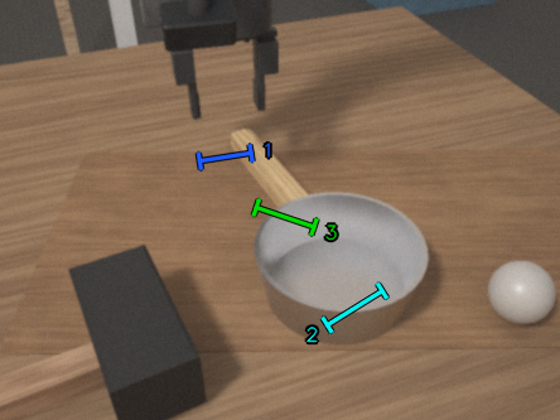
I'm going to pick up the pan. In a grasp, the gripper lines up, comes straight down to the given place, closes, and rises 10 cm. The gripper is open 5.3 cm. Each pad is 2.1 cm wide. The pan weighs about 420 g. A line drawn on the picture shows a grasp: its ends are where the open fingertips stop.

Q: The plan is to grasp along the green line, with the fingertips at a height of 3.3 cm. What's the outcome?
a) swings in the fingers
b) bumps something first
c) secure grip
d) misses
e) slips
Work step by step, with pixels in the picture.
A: Open fingertips: (256, 207) and (314, 226)
Way in: clear.
The fingers overlap it by 1.2 cm from their tips.
Width at the pads: 1.6 cm
Once gripped, the pads press on it about 15° from head-on.
Weight: about 420 g
Center of mass: (331, 263), 5.2 cm horizontally from the middle of where it's gripped
That's more twist than the pads can resist.
Answer: a
